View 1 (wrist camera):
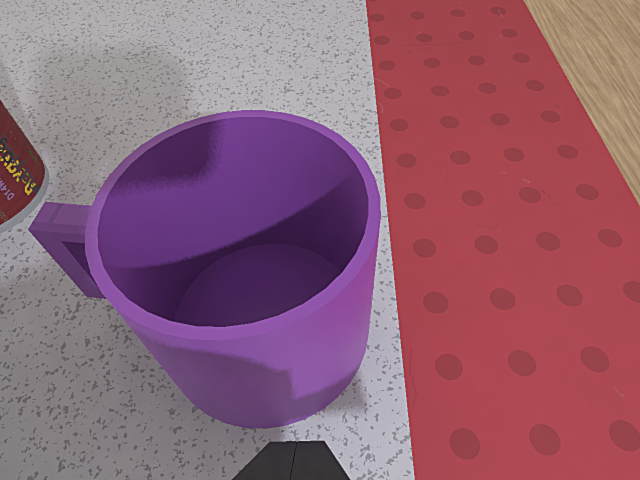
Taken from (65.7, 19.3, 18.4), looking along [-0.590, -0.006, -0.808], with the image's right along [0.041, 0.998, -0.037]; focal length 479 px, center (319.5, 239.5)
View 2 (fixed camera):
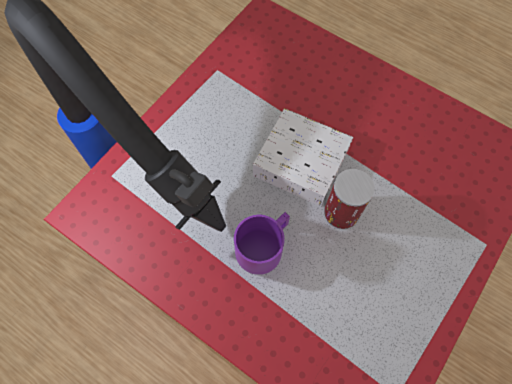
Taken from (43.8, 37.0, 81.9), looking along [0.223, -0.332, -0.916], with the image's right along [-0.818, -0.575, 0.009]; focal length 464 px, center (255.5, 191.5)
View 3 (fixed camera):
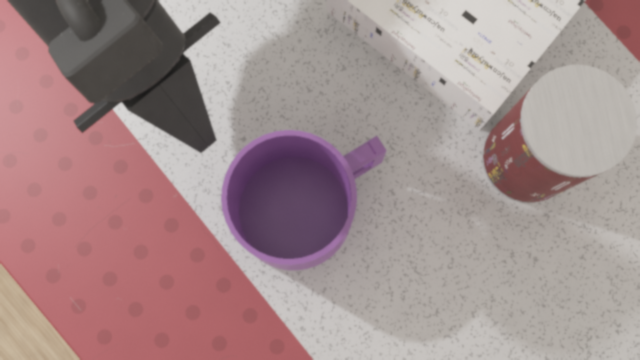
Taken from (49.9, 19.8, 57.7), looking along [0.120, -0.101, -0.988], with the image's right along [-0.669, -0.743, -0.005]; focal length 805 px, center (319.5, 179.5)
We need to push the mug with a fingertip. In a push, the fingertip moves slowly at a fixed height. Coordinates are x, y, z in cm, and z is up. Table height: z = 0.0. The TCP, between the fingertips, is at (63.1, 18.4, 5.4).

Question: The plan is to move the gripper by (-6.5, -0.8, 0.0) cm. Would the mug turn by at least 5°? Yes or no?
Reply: Yes

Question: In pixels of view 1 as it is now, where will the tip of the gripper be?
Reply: (271, 251)

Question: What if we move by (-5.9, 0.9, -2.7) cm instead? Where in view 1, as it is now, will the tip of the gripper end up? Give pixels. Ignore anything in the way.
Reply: (325, 304)

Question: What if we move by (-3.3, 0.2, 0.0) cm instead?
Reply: (303, 341)
